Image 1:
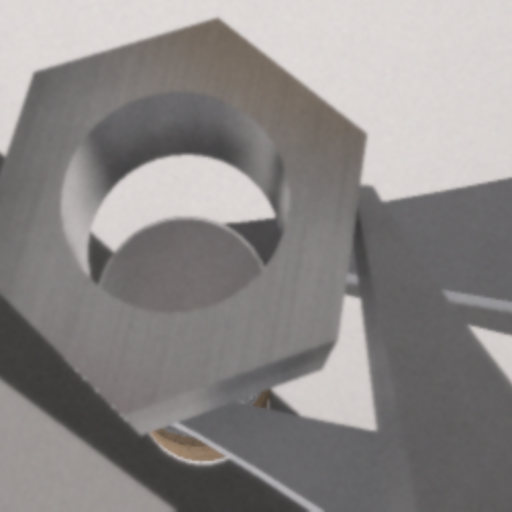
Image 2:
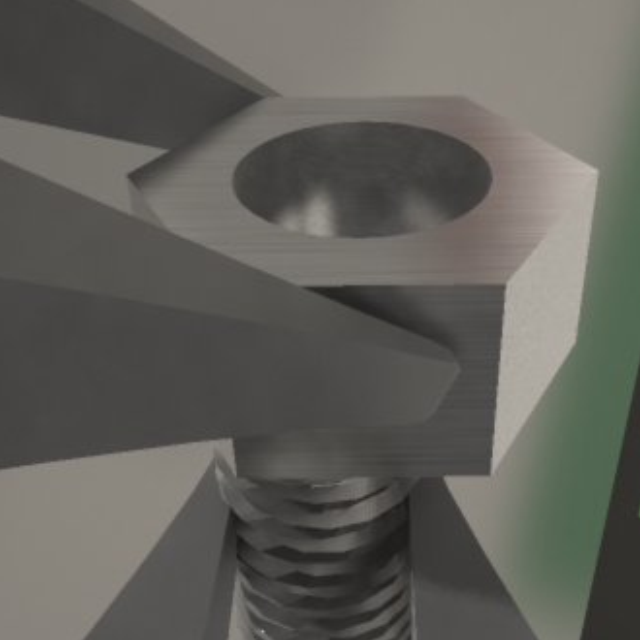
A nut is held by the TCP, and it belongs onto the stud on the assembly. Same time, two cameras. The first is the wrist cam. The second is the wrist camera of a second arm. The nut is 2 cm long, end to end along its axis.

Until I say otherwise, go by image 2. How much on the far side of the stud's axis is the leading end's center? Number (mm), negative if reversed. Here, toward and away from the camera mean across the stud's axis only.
1
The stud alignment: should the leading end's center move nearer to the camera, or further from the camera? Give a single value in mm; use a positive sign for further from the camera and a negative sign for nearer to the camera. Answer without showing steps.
-1
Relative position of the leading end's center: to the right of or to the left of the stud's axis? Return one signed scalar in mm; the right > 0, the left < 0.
5
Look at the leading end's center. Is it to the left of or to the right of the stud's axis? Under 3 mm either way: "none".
Right
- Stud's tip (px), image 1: (183, 301)
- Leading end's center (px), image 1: (184, 246)
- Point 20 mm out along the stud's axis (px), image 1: (174, 262)
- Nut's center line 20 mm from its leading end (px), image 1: (175, 197)
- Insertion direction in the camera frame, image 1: [0.00, 0.48, 0.88]
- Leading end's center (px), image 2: (365, 346)
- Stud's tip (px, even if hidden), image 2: (316, 397)
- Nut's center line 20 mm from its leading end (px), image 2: (362, 176)
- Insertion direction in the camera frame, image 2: [0.01, 0.85, 0.53]
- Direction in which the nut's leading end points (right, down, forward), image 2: [0.01, 0.85, 0.53]
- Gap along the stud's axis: 6 mm
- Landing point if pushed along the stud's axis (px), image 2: (366, 392)
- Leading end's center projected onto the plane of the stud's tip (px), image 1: (186, 259)
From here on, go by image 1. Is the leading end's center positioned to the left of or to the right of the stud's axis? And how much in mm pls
0 mm
